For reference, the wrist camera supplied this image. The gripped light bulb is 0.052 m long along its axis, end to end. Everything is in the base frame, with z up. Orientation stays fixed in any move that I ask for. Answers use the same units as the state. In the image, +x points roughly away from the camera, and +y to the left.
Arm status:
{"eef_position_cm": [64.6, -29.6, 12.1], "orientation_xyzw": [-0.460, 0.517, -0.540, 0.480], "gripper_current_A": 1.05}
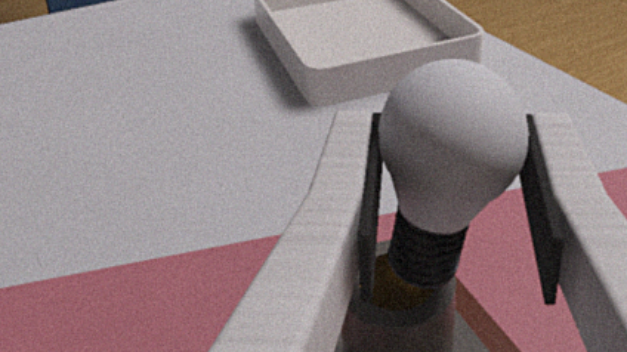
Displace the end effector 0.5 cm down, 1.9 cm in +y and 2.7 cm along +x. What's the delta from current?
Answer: [2.7, 1.9, -0.5]
